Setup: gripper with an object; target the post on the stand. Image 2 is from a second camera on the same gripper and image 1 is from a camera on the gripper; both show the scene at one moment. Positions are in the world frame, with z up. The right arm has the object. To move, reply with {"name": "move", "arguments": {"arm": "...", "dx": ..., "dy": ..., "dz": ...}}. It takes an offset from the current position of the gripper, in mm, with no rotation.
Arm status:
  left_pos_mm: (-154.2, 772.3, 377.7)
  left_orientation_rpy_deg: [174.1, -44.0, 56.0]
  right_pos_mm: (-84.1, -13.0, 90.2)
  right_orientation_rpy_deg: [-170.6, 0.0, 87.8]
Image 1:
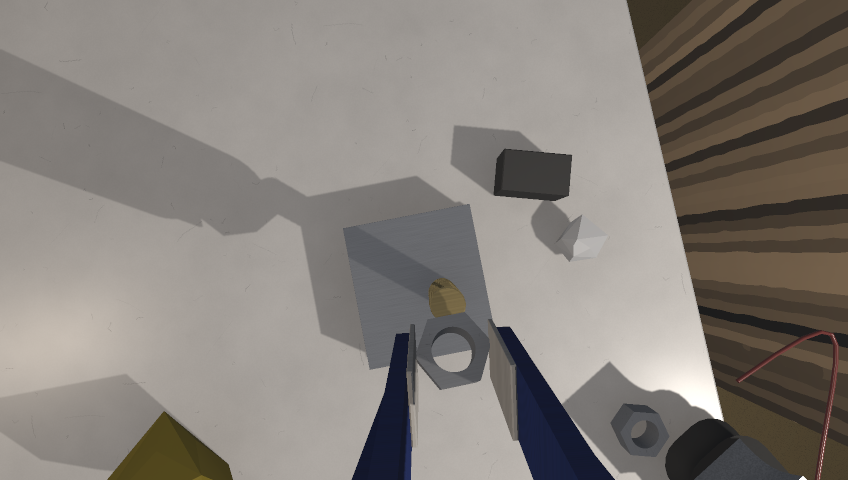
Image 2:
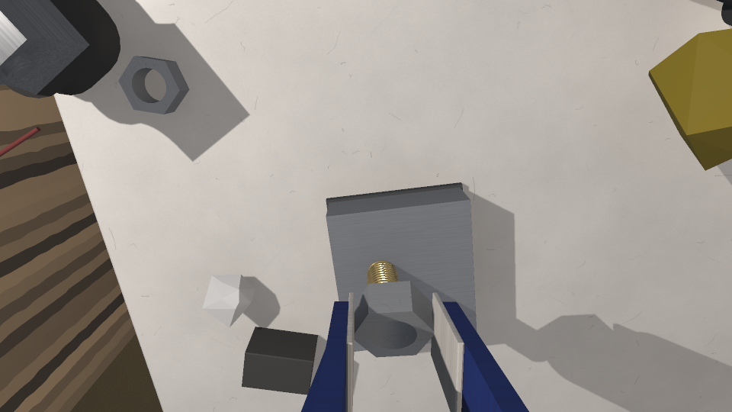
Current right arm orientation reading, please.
[-170.6, 0.0, 87.8]
